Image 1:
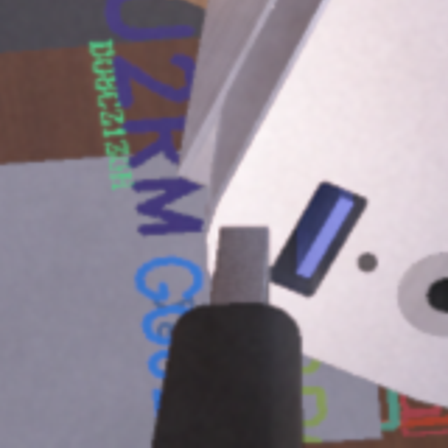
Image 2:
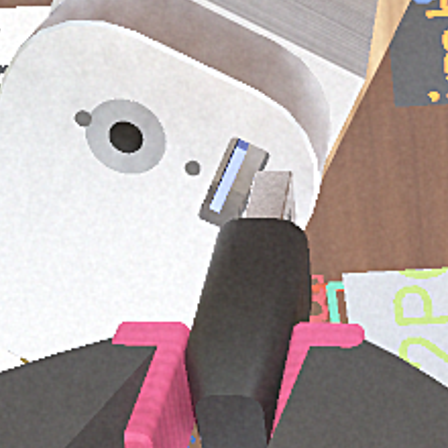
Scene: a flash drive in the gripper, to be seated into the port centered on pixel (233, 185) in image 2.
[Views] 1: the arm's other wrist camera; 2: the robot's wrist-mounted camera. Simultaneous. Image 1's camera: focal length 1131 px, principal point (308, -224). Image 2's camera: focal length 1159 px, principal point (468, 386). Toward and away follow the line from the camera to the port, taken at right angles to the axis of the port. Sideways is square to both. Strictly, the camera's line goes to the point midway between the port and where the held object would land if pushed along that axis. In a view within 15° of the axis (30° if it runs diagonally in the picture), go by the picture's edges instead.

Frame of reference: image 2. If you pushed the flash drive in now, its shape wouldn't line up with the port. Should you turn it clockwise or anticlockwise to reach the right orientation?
Turn it clockwise.

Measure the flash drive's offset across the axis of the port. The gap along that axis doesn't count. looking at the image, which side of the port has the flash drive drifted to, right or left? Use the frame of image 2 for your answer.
right

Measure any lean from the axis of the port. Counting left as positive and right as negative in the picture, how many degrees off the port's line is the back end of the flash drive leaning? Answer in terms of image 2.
-2°

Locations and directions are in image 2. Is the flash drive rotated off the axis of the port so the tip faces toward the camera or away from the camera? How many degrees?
Toward, 6°
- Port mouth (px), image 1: (316, 240)
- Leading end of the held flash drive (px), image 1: (245, 284)
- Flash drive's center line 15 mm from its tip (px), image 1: (235, 404)
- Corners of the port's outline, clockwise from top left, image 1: (321, 178), (371, 199), (311, 300), (263, 280)
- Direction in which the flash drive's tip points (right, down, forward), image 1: [0.00, -0.18, 0.98]
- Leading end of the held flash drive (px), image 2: (277, 212)
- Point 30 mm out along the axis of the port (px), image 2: (191, 303)
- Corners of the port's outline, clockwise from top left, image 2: (232, 135), (271, 153), (234, 234), (196, 217)
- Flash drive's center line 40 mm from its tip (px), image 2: (232, 429)
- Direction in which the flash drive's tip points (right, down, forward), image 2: [-0.01, -0.65, 0.76]
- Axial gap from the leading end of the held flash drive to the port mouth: 6.5 mm
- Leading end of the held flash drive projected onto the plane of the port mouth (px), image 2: (283, 190)
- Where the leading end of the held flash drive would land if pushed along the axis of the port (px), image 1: (249, 236)

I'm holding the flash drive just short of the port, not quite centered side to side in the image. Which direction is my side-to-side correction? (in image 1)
Rightward.
